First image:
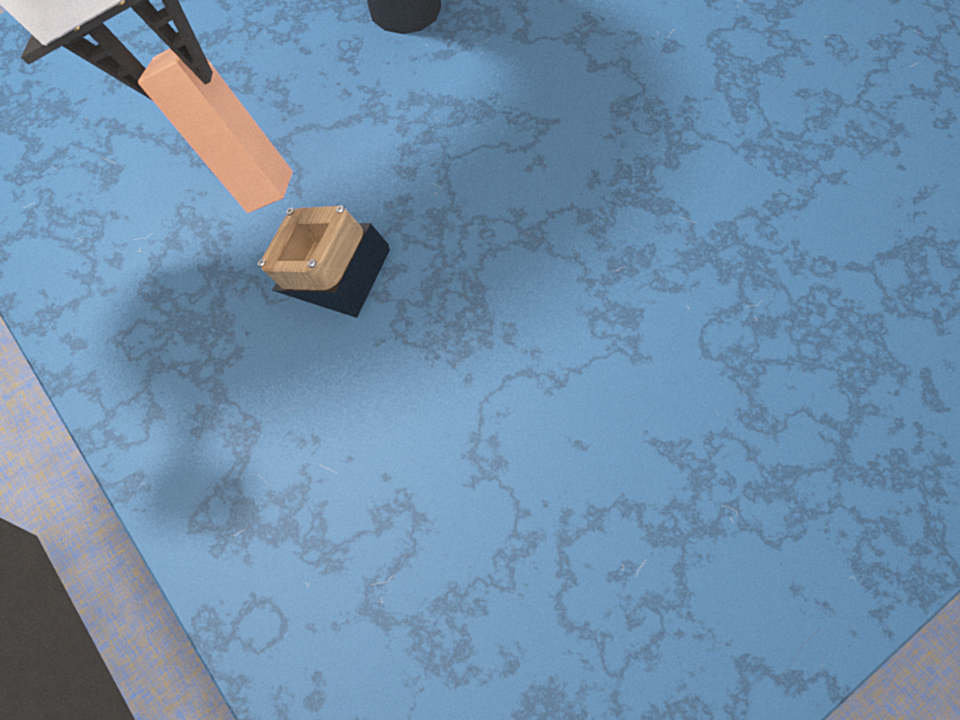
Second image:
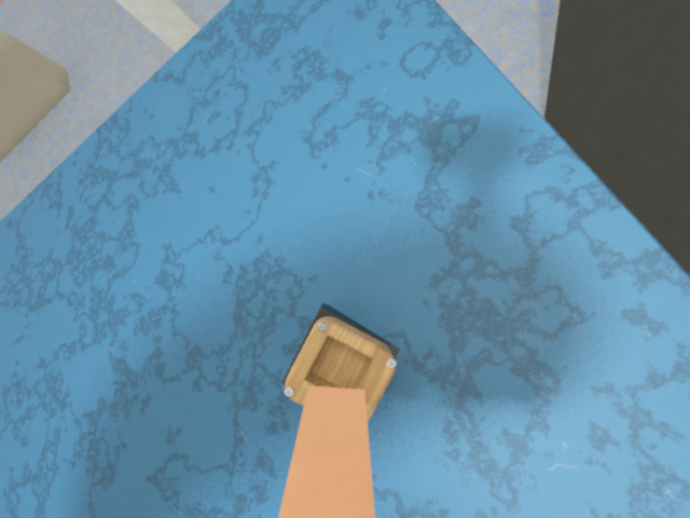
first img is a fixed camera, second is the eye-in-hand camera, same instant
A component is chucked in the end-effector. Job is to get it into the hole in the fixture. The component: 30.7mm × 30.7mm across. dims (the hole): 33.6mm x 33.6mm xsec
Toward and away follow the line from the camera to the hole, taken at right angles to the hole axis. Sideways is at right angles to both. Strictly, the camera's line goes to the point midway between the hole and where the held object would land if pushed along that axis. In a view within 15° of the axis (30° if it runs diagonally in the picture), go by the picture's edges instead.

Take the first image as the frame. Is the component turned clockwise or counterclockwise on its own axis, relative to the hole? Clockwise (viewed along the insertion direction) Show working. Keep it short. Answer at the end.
Across its tip, its midline runs from (254, 200) to (287, 186)
Matched to the hole, that would run from (257, 194) to (284, 191)
So it's rolled about 23° counterclockwise
=> Counterclockwise

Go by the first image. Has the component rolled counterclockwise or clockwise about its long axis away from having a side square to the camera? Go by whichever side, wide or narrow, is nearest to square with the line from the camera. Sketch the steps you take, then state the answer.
Across its tip, its midline runs from (254, 200) to (287, 186)
Square to the camera, that would run from (254, 205) to (287, 180)
So it's rolled about 33° clockwise
=> Clockwise

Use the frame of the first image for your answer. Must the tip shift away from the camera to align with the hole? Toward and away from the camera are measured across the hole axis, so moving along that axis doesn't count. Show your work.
The first image: tip at (271, 193), hole at (302, 241)
The second image: tip at (334, 412), hole at (338, 369)
Let g be the gap along the axis, d the offset away from the first image's camera, and s the offset to the right in the first image
s ≈ 7.4 mm
In the first image it looks 37.8 mm out along the axis: 0.84 g + 0.54 d = 37.8
In the second image it looks 22.7 mm out along the axis: 0.3 g + 0.79 d + 0.53 s = 22.7
Solving: g = 39.3 mm, d = 8.8 mm
=> No

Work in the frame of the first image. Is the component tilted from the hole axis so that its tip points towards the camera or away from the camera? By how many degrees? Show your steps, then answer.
If it were straight, the component would be seen about 61° from end-on
It's seen about 68° from end-on
Its tail end leans 68 - 61 = 7° away from the camera, so its tip points towards the camera
=> Towards, 7 degrees

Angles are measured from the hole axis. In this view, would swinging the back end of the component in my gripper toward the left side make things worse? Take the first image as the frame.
No

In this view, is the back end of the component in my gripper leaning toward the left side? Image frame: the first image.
No

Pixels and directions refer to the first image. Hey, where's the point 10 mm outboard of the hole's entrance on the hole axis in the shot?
(293, 232)

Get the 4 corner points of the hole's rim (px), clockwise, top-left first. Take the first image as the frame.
(296, 223), (329, 222), (309, 260), (276, 259)

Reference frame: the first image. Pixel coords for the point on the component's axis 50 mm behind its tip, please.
(224, 135)

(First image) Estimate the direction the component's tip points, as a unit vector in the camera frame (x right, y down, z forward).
[0.45, 0.63, 0.63]

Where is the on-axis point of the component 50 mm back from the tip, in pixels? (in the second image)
(330, 479)

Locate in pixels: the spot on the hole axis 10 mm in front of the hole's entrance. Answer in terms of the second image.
(338, 374)

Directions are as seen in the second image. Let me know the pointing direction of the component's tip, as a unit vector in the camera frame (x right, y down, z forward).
[0.01, -0.14, 0.99]

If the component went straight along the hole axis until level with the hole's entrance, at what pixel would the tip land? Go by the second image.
(336, 387)

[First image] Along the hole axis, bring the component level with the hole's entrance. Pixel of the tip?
(305, 229)

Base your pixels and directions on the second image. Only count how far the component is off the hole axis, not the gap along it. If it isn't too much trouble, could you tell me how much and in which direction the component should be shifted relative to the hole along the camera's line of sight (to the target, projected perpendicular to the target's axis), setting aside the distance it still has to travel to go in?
11.6 mm toward the camera
